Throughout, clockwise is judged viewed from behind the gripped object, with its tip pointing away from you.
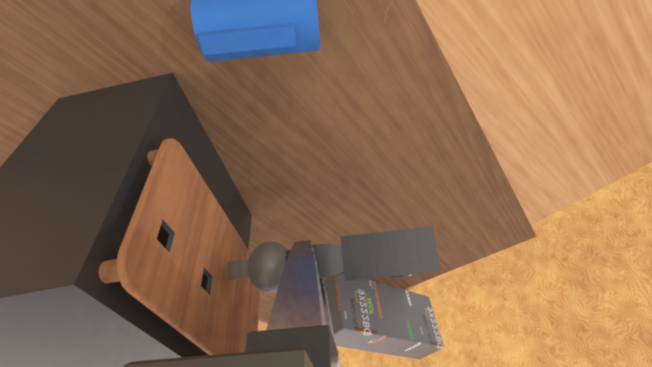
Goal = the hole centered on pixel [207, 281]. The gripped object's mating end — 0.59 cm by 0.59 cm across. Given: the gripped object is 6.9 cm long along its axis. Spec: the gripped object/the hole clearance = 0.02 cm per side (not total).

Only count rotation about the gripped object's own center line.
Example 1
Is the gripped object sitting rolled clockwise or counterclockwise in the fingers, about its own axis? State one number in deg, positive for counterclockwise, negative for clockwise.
+28
